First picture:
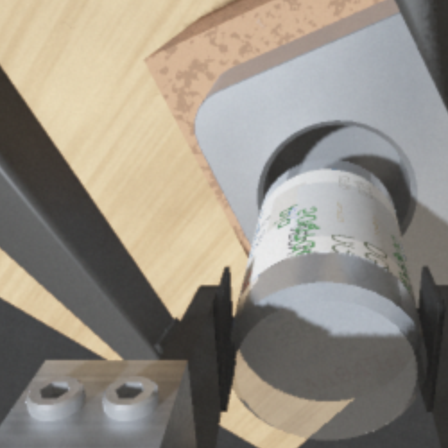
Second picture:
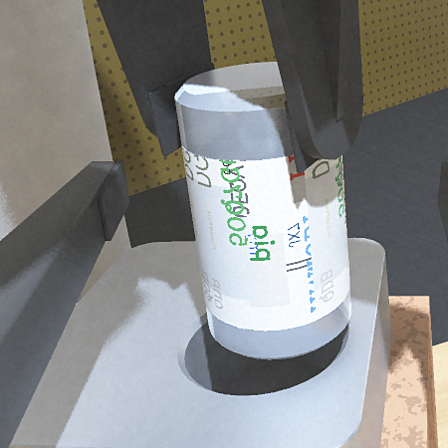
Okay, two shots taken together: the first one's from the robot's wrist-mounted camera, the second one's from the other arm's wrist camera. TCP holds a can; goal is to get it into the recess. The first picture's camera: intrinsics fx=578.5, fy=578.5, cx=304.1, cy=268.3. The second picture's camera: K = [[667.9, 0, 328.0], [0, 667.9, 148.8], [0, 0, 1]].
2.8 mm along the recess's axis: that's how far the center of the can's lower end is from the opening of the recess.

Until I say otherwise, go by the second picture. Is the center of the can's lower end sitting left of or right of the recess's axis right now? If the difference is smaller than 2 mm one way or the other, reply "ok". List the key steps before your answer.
Leading end at (281, 319), recess at (263, 336)
Gap along the axis ≈ 2.8 mm
Pushed straight in, it lands at (282, 328)
Its miss has a component of 20.0 px right
Scale that way ≈ 4.07 px/mm
Offset = 20.0 / 4.07 = 4.9 mm
So: Right
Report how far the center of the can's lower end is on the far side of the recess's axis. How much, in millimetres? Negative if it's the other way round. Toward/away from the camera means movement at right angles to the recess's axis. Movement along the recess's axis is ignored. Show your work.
The second picture: leading end at (281, 319), recess at (263, 336)
The first picture: leading end at (327, 220), recess at (337, 199)
Let g be the gap along the axis, d the offset away from the second picture's camera, and s the offset to the right in the second picture
s ≈ 4.9 mm
In the second picture it looks 3.3 mm out along the axis: 0.83 g + 0.56 d - 0.01 s = 3.3
In the first picture it looks -3.1 mm across the axis (right is positive): 0.54 d - 0.84 s = -3.1
Solving: g = 2.8 mm, d = 1.9 mm
So: 1.9
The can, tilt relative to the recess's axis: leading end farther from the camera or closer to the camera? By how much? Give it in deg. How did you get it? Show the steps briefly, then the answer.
If it were straight, the can would be seen about 57° from end-on
It's seen about 56° from end-on
Its rear end leans 57 - 56 = 1° closer to the camera, so its leading end points farther from the camera
So: Farther, 1°
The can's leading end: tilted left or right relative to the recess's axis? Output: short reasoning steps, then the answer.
Leading end at (281, 319)
50 mm back along its center line: (261, 128)
If it were straight, that would be at (253, 128)
The difference has a component of 7.9 px right
At about 4.52 px/mm, that's 7.9 / 4.52 = 1.7 mm
Its rear end leans asin(1.7 / 50) = 2° that way, so its leading end points left
So: Left
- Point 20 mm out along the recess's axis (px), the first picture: (341, 233)
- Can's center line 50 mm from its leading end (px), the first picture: (326, 335)
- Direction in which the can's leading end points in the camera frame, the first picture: [0.04, -0.51, 0.86]
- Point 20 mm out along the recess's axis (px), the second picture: (252, 265)
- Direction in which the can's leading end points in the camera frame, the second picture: [0.06, 0.94, 0.35]
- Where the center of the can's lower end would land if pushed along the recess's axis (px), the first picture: (327, 215)
